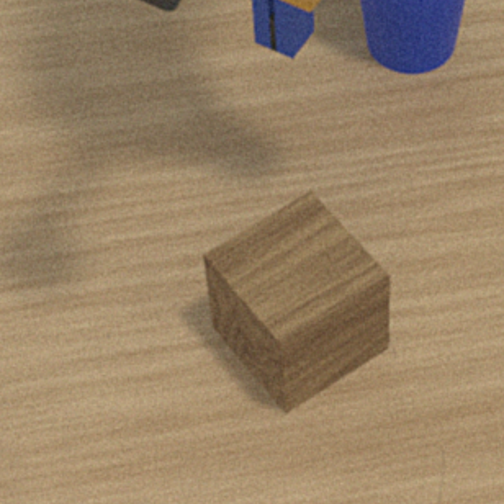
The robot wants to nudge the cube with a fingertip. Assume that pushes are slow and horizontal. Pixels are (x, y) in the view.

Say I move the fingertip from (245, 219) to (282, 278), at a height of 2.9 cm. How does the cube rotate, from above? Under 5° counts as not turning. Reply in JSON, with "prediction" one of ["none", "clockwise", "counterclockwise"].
{"prediction": "none"}
